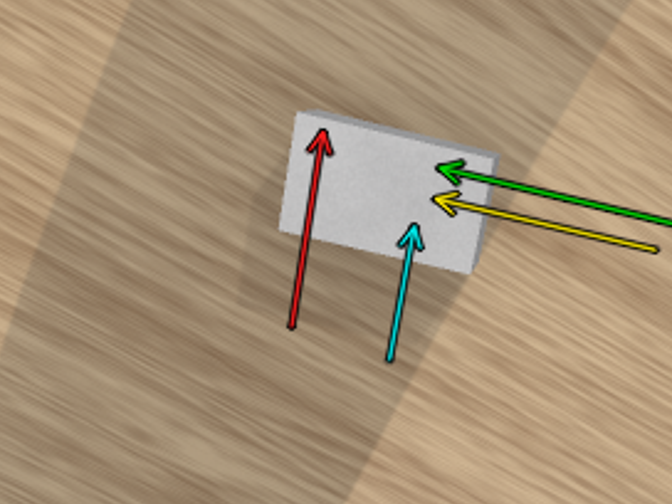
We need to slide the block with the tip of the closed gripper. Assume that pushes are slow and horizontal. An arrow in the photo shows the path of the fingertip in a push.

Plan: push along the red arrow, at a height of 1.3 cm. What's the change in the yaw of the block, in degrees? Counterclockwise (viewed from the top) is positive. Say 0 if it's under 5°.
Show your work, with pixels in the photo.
The push goes from [291, 326] to [323, 132].
In the photo, it goes mostly up.
The center of mass is at [392, 190]. Projected to the push's height, it's at [388, 192].
The push's line passes left of the center of mass.
Pushing up, left of the center of mass, turns it clockwise.
Answer: -55
